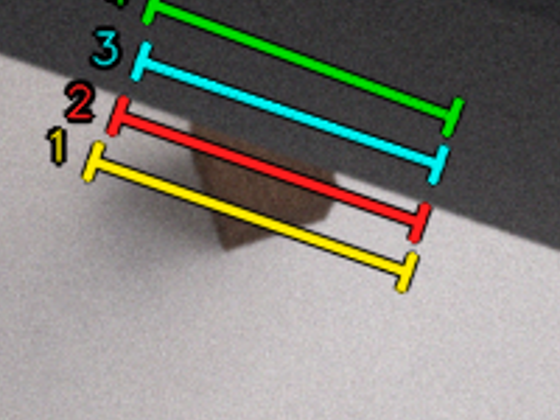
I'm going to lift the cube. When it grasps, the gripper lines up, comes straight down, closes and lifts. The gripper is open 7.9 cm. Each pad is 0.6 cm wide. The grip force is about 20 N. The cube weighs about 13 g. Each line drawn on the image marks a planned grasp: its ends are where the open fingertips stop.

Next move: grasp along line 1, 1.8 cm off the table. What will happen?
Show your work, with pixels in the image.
Open fingertips: (93, 161) and (407, 272)
Way in: clear.
The fingers overlap it by 1.0 cm from their tips.
They meet a corner or a slope.
That's too steep for friction to hold.
Answer: It slips out as the fingers close.
